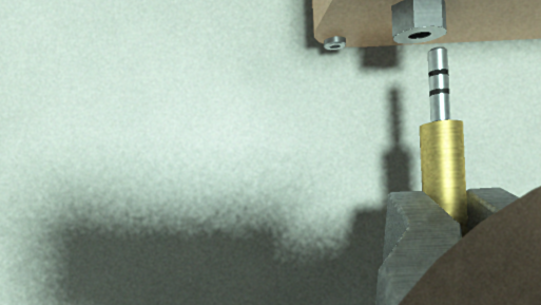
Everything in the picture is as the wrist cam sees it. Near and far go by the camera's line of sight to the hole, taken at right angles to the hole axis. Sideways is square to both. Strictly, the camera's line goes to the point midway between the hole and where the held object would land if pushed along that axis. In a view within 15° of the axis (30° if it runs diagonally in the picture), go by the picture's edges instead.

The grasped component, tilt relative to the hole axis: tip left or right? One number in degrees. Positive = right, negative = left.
0
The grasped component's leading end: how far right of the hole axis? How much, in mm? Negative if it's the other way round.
3.0
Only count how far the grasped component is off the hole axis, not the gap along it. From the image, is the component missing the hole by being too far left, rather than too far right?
No
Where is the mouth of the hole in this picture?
(419, 35)
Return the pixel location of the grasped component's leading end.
(437, 48)
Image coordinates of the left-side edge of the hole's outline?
(408, 36)
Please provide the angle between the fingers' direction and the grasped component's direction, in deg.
66°
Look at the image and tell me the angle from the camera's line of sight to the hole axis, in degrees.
73°
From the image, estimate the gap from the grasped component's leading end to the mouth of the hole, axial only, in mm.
3.0 mm
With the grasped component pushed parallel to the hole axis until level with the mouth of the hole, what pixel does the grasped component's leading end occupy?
(436, 32)
